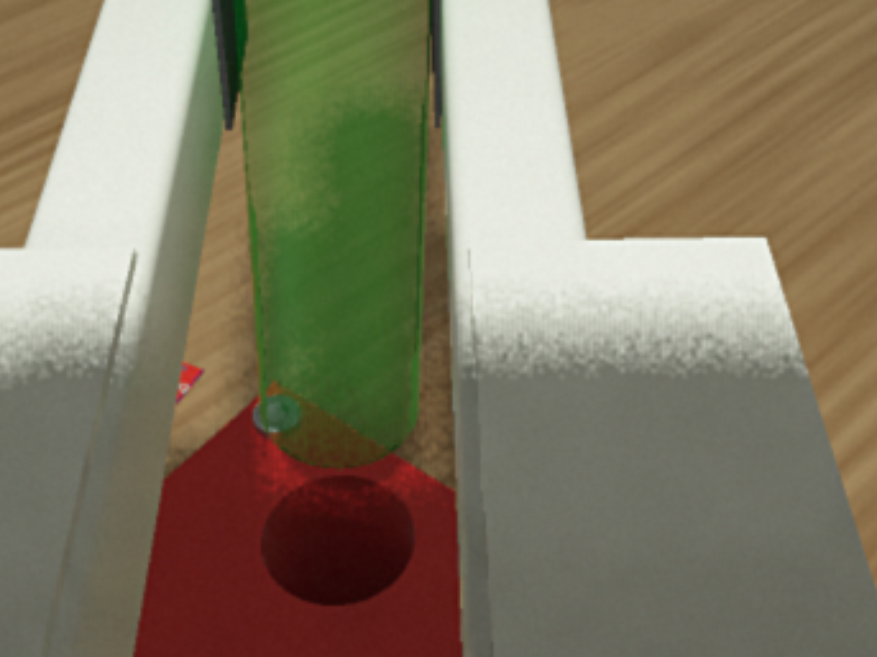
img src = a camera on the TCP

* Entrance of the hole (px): (338, 537)
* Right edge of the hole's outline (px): (415, 530)
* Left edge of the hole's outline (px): (260, 544)
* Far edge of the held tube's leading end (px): (336, 355)
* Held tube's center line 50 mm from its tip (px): (334, 51)
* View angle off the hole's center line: 37°
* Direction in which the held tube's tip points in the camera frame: [-0.03, 0.82, 0.57]
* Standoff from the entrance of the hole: 23.5 mm
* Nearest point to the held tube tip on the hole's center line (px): (329, 406)
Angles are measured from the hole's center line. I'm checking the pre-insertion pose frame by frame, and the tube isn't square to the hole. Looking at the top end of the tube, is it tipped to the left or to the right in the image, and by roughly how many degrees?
To the right, about 2°
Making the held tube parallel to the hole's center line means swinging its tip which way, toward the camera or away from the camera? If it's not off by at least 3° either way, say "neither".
neither
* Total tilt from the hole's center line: 2°
